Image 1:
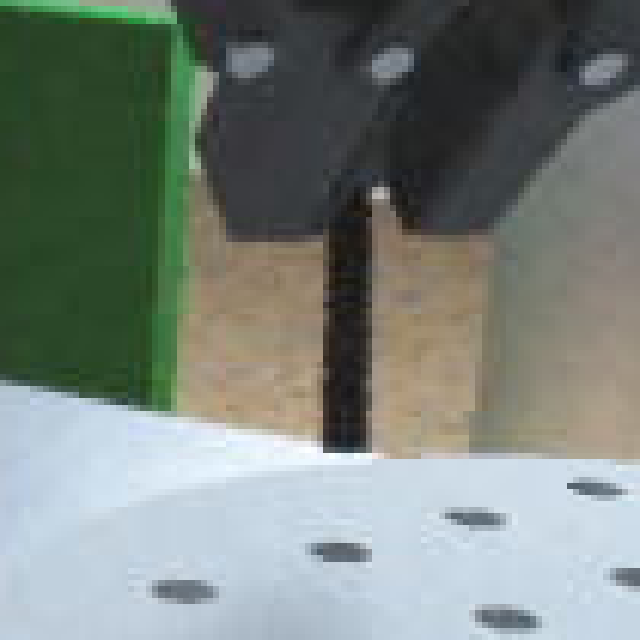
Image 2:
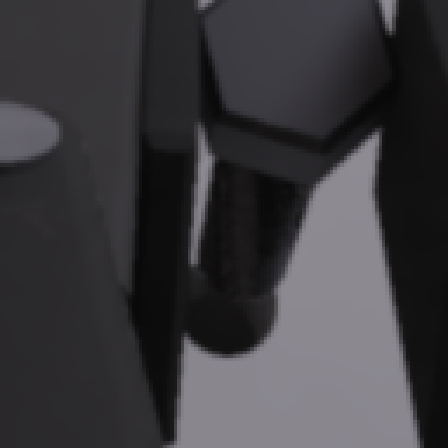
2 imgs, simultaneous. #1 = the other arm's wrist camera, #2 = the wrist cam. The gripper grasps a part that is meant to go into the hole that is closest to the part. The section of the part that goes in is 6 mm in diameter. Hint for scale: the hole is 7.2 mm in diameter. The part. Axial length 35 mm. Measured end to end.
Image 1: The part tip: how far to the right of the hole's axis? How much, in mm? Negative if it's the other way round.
-0.4
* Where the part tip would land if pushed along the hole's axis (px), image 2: [230, 287]
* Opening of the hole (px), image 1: [339, 552]
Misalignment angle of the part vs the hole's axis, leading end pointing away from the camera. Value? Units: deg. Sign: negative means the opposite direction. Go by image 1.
-6
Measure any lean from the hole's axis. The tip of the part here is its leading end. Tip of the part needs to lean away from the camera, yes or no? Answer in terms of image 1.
Yes
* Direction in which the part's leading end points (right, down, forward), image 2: [0.03, 0.43, 0.90]
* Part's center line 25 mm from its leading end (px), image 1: [349, 228]
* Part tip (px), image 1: [344, 450]
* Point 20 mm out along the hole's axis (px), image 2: [246, 256]
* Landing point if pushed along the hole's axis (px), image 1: [336, 548]
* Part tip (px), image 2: [241, 259]
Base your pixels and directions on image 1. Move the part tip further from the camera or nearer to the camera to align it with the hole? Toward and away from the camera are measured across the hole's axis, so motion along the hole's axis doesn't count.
Nearer
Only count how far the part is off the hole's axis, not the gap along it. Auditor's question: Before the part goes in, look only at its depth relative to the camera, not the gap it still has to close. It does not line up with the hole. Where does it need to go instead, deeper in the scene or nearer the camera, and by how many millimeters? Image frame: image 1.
Nearer the camera, 1.2 mm
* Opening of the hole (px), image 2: [226, 304]
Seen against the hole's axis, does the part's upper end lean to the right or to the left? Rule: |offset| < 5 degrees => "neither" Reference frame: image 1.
neither
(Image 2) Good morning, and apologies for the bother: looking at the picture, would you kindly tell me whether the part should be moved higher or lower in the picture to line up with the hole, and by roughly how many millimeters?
Lower, by 1.2 mm
